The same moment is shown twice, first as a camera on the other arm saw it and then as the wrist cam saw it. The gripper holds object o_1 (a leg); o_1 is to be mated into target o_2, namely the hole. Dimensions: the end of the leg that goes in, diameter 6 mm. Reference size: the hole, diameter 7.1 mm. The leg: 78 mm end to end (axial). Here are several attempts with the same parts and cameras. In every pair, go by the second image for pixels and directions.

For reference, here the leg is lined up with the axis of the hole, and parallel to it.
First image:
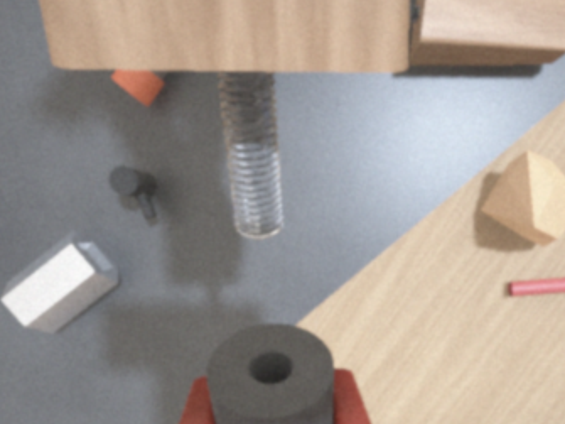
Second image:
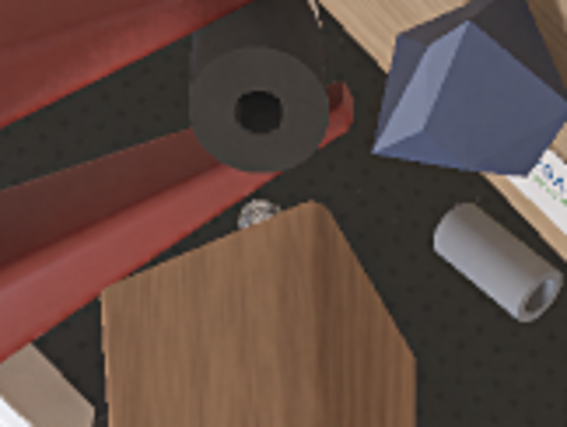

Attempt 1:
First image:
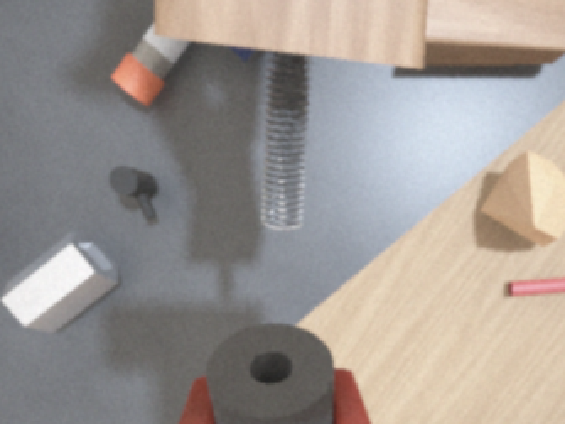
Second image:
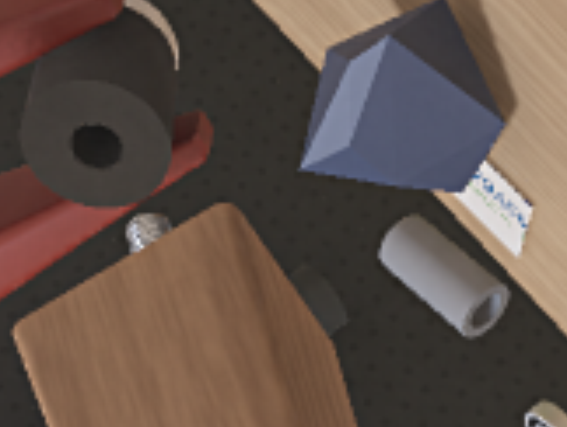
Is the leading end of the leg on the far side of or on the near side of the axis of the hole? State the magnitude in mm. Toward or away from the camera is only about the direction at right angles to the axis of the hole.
near side, 3 mm
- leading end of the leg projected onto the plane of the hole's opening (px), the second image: (157, 140)

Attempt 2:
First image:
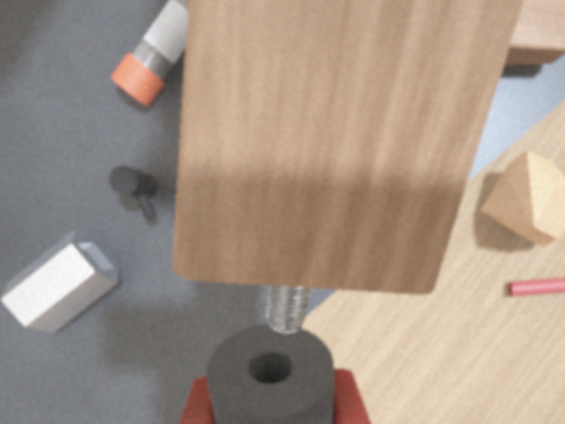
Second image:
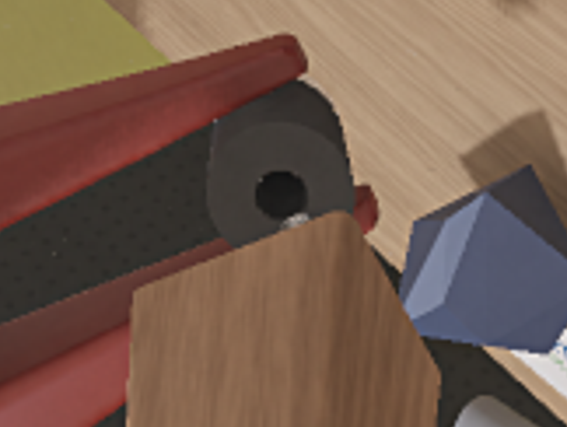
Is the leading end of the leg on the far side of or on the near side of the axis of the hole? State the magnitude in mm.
far side, 2 mm
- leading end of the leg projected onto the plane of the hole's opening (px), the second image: (299, 208)

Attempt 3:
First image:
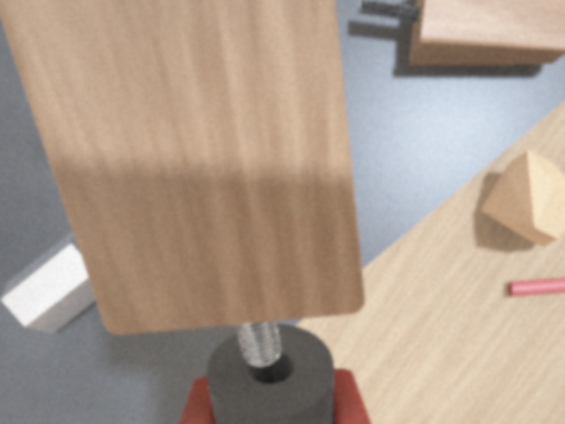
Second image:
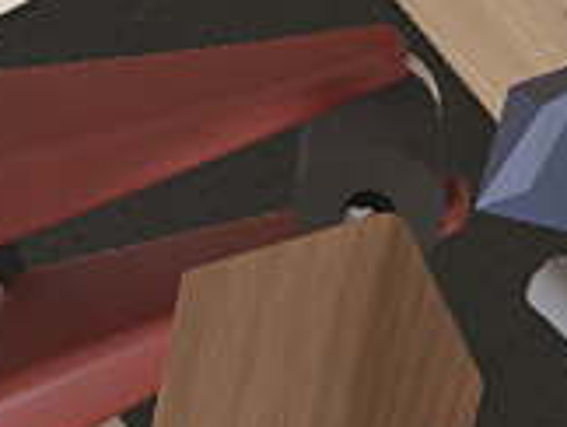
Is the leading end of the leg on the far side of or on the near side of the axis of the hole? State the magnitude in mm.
near side, 1 mm
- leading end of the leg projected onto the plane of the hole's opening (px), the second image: (363, 208)

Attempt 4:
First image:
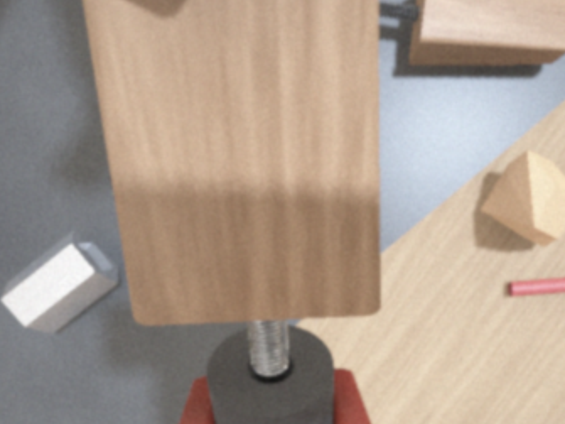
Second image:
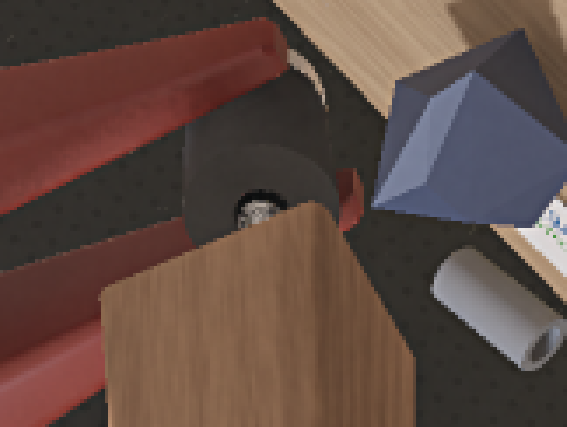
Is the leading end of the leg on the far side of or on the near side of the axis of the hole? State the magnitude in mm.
0 mm
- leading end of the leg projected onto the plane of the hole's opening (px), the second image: (262, 213)

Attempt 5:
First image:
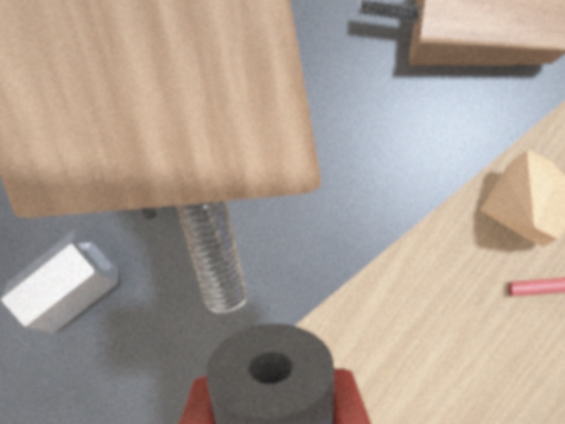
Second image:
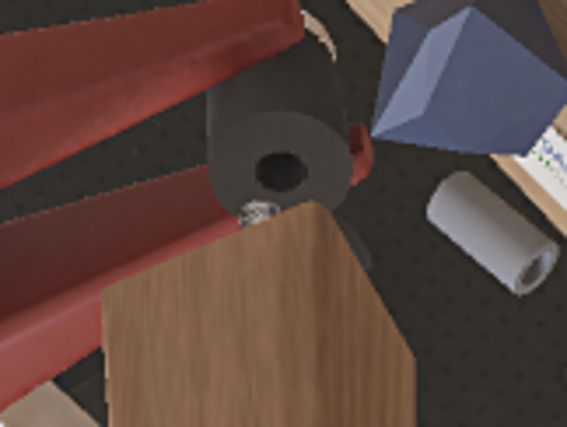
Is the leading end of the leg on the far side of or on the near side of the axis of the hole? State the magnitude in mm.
near side, 5 mm
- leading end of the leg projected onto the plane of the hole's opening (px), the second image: (257, 147)
